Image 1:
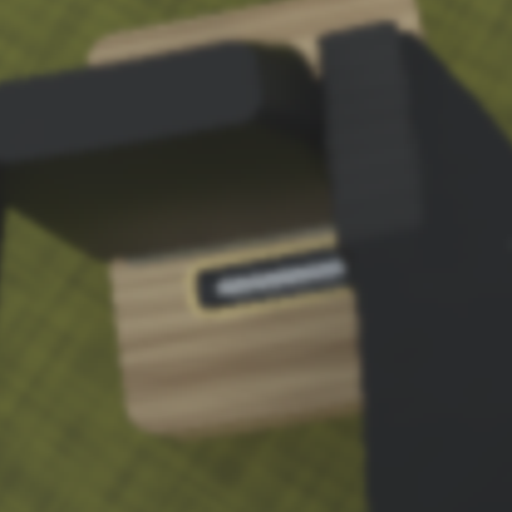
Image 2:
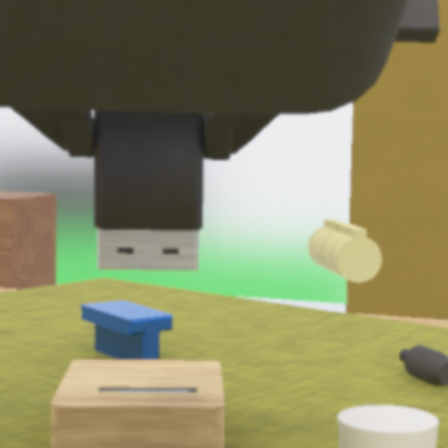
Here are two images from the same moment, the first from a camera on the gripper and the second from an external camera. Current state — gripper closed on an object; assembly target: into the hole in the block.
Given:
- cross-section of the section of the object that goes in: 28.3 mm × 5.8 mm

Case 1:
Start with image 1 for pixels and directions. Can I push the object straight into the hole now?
Yes. It's lined up and straight, so guide it straight in.
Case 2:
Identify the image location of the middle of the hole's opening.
(300, 273)
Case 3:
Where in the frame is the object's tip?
(244, 223)
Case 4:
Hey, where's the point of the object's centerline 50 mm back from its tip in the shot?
(117, 102)
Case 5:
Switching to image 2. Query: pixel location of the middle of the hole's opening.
(147, 389)
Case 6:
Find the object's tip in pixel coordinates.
(148, 269)
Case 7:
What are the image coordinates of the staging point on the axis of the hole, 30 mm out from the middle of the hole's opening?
(148, 286)
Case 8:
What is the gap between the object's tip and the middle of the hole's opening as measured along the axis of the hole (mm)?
35.0 mm
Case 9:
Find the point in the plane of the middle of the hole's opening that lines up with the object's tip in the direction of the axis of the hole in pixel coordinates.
(147, 389)
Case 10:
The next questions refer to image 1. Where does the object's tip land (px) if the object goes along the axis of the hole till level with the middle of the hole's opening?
(300, 273)
